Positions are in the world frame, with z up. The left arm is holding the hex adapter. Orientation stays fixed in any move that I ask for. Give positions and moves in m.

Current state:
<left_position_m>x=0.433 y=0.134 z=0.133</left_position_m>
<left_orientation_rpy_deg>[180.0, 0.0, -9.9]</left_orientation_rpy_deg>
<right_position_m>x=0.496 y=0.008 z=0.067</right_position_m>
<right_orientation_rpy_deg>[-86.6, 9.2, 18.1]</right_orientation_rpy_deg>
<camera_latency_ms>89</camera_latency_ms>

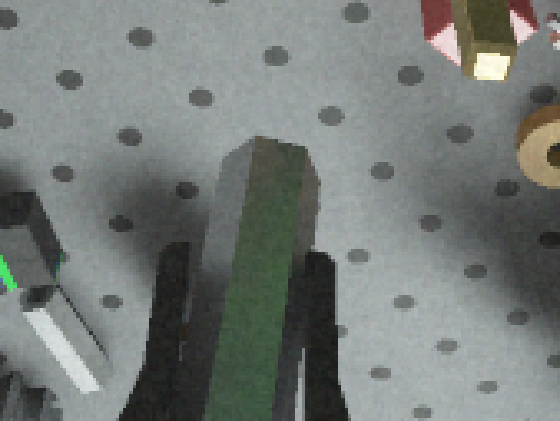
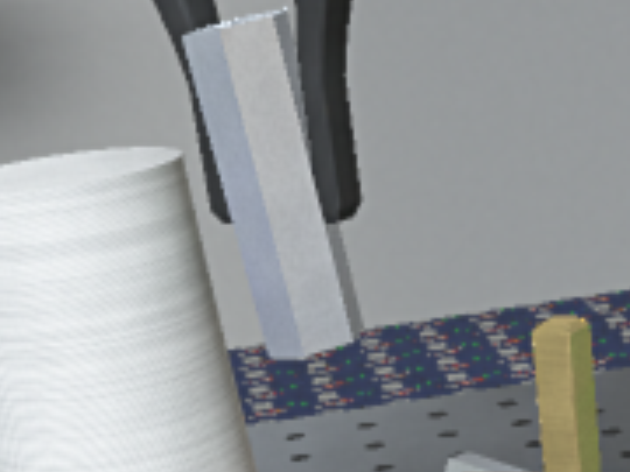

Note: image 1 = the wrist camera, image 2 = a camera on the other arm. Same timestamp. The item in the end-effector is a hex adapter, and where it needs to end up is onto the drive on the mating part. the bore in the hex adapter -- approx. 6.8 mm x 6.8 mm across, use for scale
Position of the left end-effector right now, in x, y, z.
x=0.433 y=0.134 z=0.133

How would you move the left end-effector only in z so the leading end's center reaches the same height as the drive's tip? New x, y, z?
x=0.433 y=0.134 z=0.132

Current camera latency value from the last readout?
89 ms
